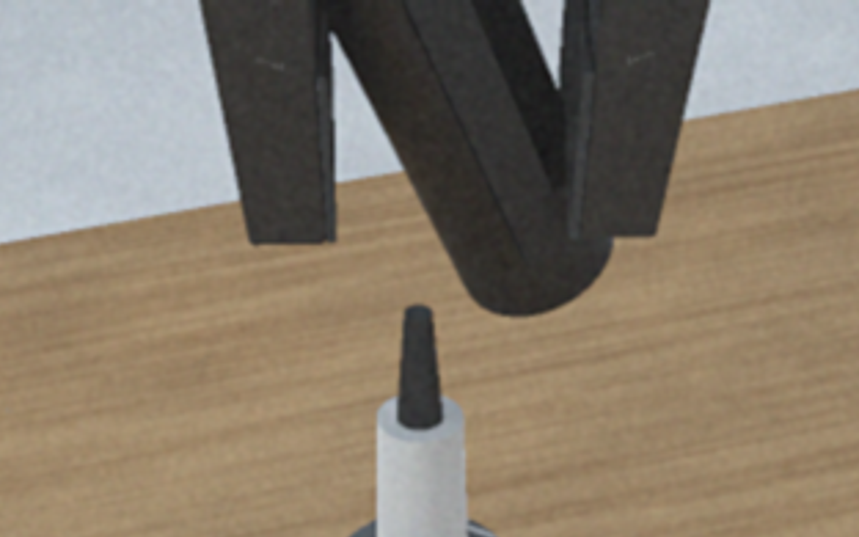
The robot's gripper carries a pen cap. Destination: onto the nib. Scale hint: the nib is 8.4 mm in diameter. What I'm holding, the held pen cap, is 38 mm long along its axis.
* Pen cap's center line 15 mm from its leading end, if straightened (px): (542, 79)
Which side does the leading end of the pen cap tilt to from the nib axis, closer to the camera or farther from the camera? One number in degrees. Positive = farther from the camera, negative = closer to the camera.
18
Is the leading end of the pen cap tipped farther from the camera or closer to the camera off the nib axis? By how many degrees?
18° farther
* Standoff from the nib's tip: 5.4 mm
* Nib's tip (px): (418, 312)
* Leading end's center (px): (538, 254)
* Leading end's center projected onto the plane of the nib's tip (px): (536, 312)
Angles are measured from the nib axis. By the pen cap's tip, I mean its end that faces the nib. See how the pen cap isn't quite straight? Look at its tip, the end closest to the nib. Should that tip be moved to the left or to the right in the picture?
Left
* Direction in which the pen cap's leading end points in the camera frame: [0.33, 0.42, 0.84]
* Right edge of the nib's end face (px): (433, 312)
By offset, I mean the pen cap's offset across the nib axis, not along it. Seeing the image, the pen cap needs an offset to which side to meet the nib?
The left
